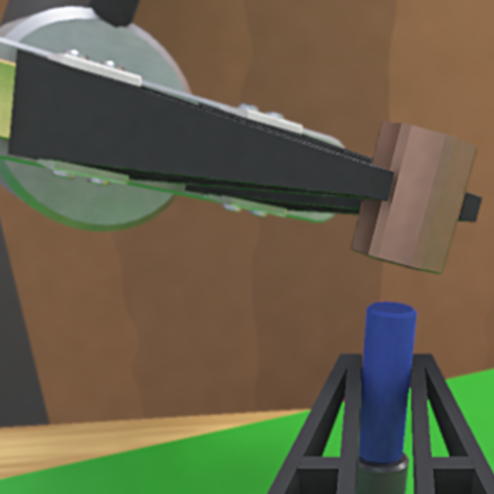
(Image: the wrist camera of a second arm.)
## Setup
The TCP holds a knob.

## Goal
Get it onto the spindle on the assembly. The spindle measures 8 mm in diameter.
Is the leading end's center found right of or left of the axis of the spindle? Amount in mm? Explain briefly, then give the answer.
Leading end at (396, 261), spindle at (392, 307)
Gap along the axis ≈ 7.3 mm
Pushed straight on, it lands at (392, 307)
Its miss has a component of 0.8 px right
Scale that way ≈ 6.3 px/mm
Offset = 0.8 / 6.3 = 0.1 mm
Answer: 0.1 mm right
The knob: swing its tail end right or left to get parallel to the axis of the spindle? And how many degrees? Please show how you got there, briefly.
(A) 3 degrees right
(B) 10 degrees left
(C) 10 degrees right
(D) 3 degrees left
Leading end at (396, 261)
10 mm back along its center line: (413, 197)
If it were straight, that would be at (402, 195)
The difference has a component of 11.5 px right
At about 6.65 px/mm, that's 11.5 / 6.65 = 1.7 mm
Its tail end leans asin(1.7 / 10) = 10° that way, so its leading end points left
Answer: B
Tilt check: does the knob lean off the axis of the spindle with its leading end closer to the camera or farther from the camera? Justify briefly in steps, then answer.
If it were straight, the knob would be seen about 79° from end-on
It's seen about 87° from end-on
Its tail end leans 87 - 79 = 8° farther from the camera, so its leading end points closer to the camera
Answer: Closer
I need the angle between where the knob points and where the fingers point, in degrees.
90
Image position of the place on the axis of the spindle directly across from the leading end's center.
(395, 261)
